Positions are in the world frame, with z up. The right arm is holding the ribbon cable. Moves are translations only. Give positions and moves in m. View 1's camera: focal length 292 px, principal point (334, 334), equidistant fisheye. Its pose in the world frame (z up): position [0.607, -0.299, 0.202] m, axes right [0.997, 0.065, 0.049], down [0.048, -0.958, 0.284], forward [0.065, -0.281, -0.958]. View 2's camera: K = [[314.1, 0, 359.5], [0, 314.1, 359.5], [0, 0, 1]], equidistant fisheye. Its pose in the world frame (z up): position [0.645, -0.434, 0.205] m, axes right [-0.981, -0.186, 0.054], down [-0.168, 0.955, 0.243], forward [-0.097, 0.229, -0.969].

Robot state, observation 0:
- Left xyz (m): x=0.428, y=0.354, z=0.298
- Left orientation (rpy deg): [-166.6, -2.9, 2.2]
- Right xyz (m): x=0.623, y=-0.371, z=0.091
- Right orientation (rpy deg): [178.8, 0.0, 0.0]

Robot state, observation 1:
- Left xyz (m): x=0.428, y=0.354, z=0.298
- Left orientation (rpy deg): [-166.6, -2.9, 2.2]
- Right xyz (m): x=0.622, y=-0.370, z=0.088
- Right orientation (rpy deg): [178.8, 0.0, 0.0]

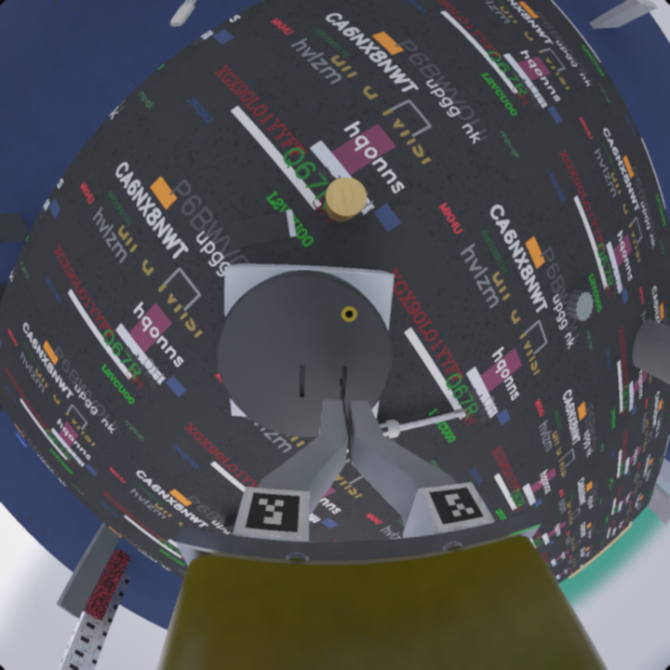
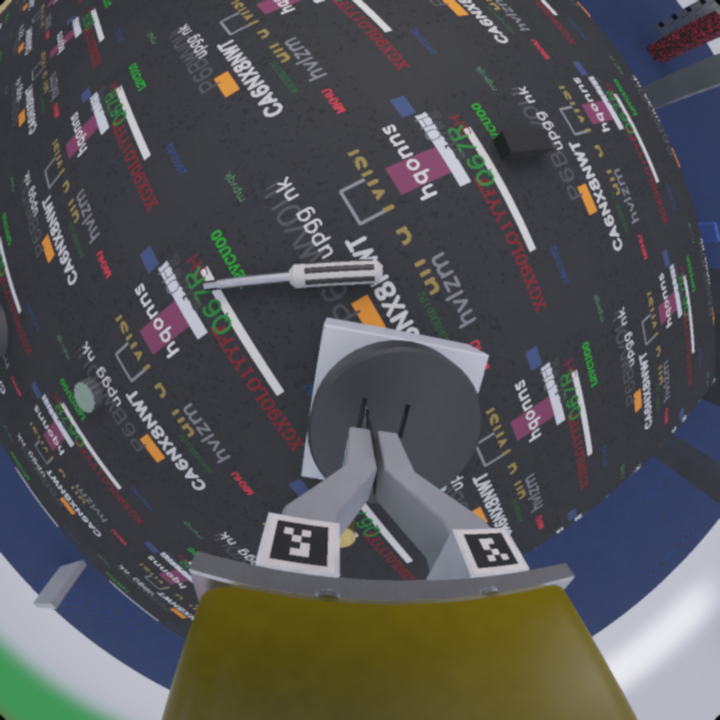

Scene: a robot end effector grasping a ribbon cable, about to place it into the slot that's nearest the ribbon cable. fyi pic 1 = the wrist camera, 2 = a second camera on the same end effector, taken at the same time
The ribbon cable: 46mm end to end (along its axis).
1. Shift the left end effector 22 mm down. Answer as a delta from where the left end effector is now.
x=0.000, y=0.000, z=-0.022
